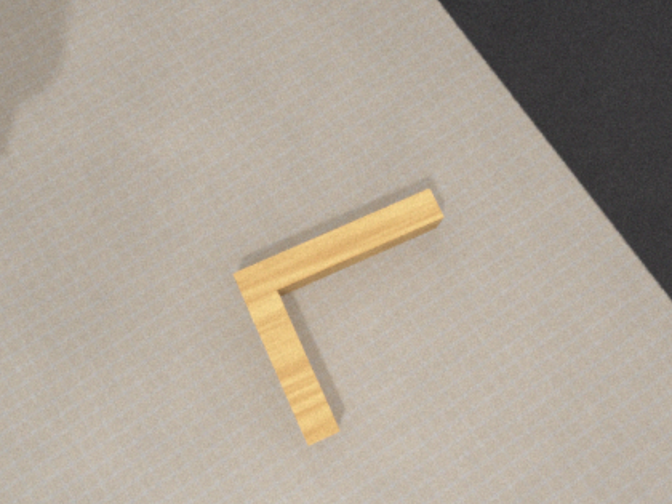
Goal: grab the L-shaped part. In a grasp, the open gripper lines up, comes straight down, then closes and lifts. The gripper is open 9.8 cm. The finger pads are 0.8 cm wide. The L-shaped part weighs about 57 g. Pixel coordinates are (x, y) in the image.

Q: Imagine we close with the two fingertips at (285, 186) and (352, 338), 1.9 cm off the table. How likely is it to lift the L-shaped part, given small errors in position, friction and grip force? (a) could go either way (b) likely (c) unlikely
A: b
